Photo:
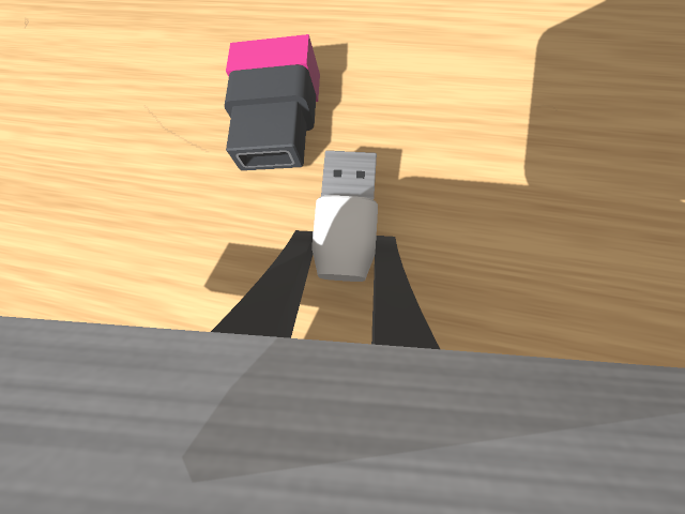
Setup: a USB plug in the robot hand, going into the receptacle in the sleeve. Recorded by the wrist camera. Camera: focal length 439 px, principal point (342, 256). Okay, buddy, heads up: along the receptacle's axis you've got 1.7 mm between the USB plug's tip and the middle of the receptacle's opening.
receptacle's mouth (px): (265, 159)
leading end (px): (351, 155)
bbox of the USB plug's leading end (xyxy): [325, 149, 376, 160]
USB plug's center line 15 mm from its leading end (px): (346, 215)
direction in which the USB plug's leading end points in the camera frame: [0.08, -0.97, 0.21]
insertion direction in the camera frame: [0.03, -0.93, 0.36]
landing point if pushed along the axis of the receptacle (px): (351, 149)
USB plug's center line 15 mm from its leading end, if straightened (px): (349, 212)
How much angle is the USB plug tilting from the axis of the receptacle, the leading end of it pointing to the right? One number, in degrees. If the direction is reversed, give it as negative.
1
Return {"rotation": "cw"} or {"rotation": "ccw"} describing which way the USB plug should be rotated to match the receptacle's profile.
{"rotation": "ccw"}
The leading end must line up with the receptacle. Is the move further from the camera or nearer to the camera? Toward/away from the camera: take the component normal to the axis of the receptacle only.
further
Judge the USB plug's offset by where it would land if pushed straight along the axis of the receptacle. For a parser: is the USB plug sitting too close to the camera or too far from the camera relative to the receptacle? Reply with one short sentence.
It is too close to the camera.
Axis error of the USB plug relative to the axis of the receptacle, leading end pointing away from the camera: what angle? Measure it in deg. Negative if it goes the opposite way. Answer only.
-9
